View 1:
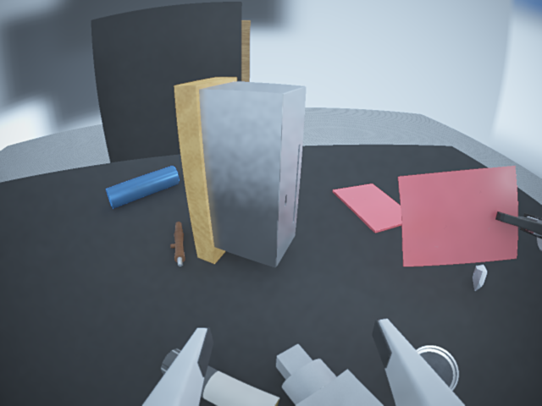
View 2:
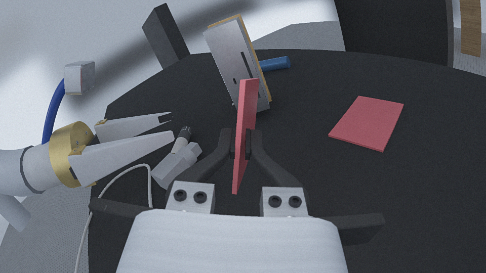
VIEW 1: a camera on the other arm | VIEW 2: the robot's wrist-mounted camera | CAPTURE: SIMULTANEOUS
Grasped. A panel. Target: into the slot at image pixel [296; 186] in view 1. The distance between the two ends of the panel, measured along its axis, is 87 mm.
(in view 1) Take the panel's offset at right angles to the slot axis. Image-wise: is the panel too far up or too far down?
Too far down

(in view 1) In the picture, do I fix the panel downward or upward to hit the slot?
Fix it upward in the picture.

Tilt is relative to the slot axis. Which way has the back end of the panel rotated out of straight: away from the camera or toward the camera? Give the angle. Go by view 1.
Toward the camera, 10.8°

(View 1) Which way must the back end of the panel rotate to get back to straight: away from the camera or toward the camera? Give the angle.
Away from the camera, 10.8°

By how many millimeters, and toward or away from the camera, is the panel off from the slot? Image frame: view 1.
4.1 mm away from the camera.

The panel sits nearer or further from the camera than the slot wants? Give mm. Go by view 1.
Further, 4.1 mm.

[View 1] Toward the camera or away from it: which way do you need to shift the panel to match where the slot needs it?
Toward

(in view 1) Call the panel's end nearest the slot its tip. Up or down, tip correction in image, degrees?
Up 17.3°

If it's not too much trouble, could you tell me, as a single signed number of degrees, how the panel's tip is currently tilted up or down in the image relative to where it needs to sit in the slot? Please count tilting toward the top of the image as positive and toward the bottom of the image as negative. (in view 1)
-17.3°
